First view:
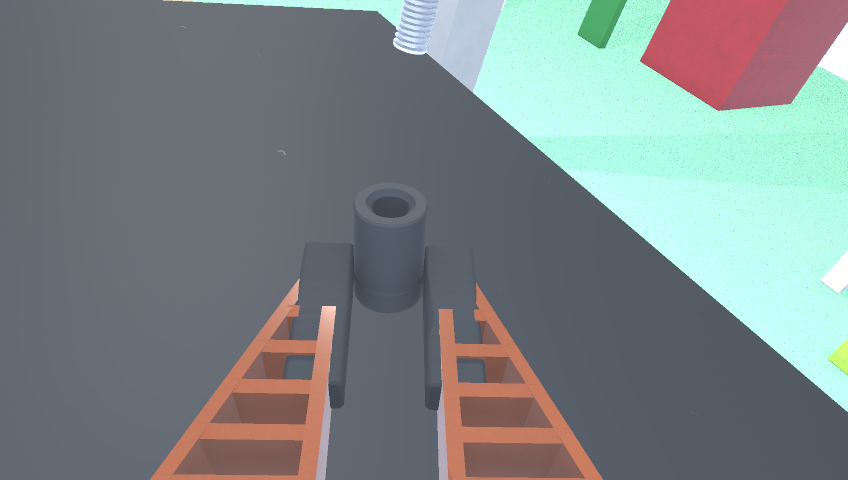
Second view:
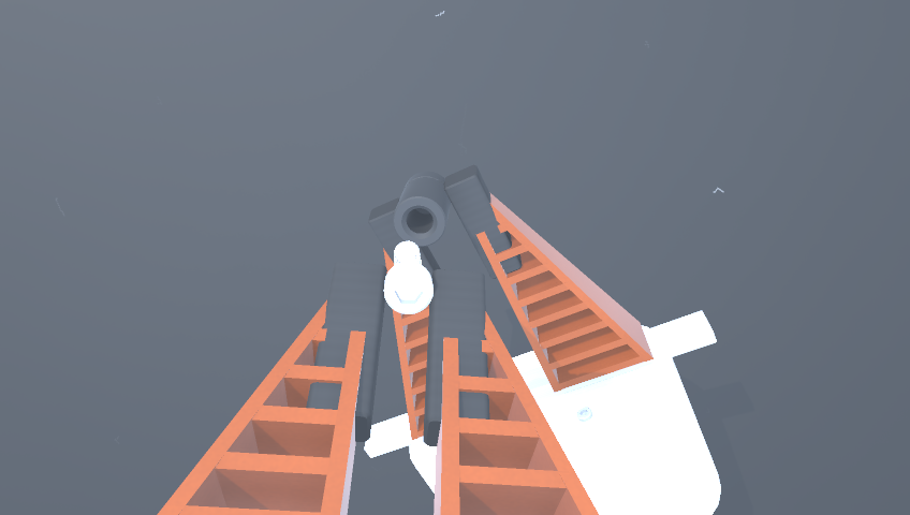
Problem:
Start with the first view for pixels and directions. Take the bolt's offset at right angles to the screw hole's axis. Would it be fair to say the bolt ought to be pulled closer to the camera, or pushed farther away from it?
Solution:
pulled

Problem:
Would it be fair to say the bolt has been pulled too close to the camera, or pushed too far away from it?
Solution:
pushed

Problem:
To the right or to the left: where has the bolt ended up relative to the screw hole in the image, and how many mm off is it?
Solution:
To the right, 2.3 mm

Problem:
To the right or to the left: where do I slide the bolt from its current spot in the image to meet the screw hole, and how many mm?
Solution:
To the left, 2.3 mm

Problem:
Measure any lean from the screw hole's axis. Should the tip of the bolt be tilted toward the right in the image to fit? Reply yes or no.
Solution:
yes

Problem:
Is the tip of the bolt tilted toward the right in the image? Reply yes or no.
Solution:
no

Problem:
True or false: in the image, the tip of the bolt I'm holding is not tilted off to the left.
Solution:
False

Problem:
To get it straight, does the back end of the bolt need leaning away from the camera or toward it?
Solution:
Toward the camera

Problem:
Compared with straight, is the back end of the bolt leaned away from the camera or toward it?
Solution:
Away from the camera
